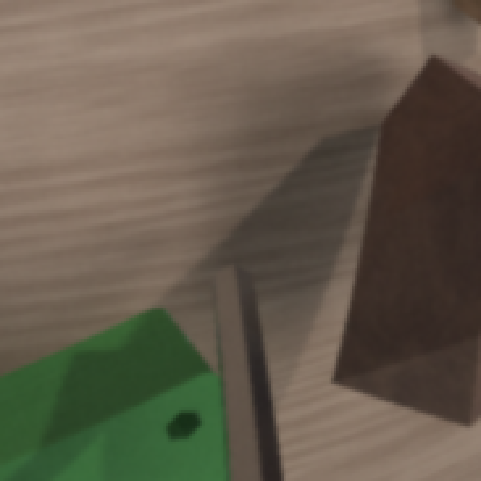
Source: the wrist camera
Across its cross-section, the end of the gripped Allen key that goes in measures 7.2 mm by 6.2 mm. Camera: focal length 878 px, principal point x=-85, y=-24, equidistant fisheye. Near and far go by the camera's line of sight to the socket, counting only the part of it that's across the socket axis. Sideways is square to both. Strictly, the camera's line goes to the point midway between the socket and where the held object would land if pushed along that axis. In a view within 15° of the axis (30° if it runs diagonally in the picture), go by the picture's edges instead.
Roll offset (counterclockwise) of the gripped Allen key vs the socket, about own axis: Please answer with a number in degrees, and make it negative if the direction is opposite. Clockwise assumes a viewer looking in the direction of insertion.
-18
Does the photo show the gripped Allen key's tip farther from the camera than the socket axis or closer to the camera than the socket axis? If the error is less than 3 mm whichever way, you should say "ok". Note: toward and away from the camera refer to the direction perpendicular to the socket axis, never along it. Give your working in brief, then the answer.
Tip at x=231, y=281, socket at x=184, y=425
Gap along the axis ≈ 2.5 mm
Pushed straight in, it lands at x=224, y=274
Its miss has a component of 93.7 px closer to the camera
Scale that way ≈ 4.01 px/mm
Offset = 93.7 / 4.01 = 23.4 mm
Final answer: closer
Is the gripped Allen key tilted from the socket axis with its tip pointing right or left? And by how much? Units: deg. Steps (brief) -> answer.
Tip at x=231, y=281
30 mm back along its center line: x=246, y=396
If it were straight, that would be at x=328, y=383
The difference has a component of 73.5 px left
At about 7.55 px/mm, that's 73.5 / 7.55 = 9.7 mm
Its back end leans asin(9.7 / 30) = 19° that way, so its tip points right
Final answer: 19° right
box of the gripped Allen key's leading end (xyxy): [214, 266, 248, 296]
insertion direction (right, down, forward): [-0.15, -0.18, 0.97]
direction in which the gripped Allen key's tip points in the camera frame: [0.25, -0.20, 0.95]
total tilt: 23°
